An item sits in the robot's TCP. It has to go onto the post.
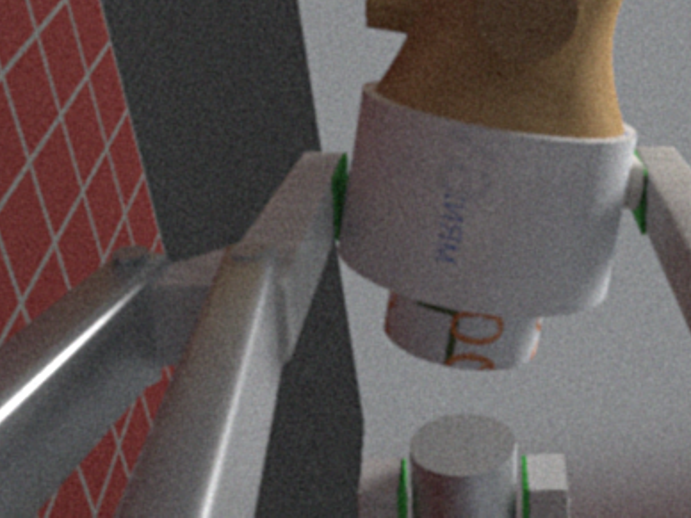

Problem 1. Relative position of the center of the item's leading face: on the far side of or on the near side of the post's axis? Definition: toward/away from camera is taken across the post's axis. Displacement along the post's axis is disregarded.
near side
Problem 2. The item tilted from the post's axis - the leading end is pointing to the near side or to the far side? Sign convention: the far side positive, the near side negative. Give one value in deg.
-5.7
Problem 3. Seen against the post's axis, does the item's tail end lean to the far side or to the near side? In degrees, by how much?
5.7° to the far side
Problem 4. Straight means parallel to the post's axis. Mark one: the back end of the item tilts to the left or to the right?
right
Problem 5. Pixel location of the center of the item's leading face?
(459, 337)
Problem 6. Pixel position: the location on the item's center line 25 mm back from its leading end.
(483, 200)
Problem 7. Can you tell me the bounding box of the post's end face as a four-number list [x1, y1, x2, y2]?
[409, 413, 515, 475]
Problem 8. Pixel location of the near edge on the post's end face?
(463, 475)
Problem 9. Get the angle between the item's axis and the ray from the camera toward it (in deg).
68.3
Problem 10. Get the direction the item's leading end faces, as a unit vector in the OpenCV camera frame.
[-0.17, 0.98, 0.13]
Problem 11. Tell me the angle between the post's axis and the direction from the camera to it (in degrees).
56.7
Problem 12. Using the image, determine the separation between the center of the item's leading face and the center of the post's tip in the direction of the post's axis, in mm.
23.7
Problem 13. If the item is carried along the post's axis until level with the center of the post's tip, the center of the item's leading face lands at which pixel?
(462, 457)
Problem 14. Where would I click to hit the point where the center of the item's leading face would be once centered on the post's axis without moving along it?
(460, 326)
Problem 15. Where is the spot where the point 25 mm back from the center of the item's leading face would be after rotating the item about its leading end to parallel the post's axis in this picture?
(456, 203)
